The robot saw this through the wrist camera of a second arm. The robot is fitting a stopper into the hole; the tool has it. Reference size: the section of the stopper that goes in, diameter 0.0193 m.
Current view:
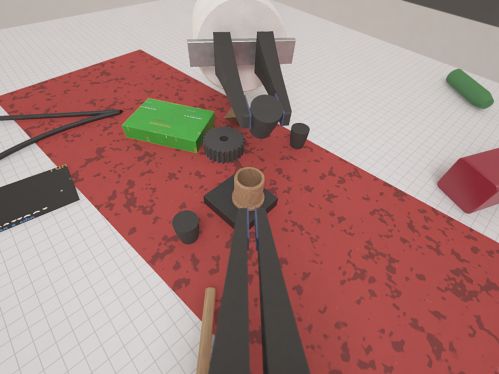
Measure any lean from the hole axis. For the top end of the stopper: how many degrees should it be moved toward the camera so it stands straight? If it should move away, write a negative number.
-20°

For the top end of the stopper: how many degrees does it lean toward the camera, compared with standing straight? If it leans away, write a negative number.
+20°

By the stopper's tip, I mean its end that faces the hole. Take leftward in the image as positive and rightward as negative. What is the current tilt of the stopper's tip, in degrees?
6°

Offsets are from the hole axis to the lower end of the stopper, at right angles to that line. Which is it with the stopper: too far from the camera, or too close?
Too far from the camera, 4.6 mm.

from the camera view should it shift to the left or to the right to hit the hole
to the left

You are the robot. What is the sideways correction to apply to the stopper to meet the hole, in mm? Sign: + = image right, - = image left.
-4.8 mm
